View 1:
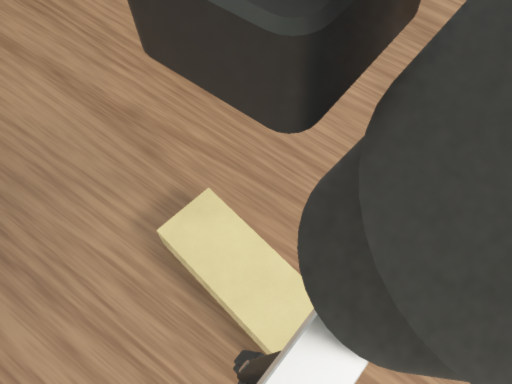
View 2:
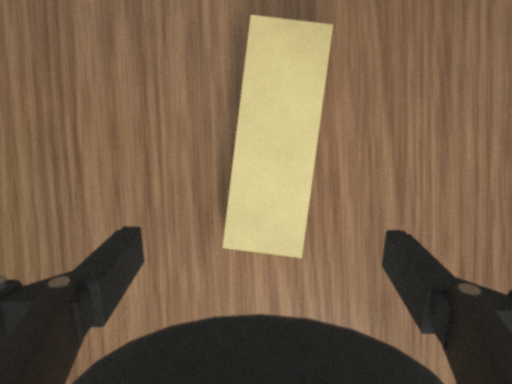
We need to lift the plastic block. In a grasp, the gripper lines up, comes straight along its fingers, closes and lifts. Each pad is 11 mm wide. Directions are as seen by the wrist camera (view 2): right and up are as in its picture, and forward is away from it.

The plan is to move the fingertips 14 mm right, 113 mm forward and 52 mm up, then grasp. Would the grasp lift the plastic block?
Yes.

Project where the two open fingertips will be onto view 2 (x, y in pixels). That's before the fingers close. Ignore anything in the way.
[218, 137] and [343, 138]

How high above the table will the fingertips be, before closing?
8 mm
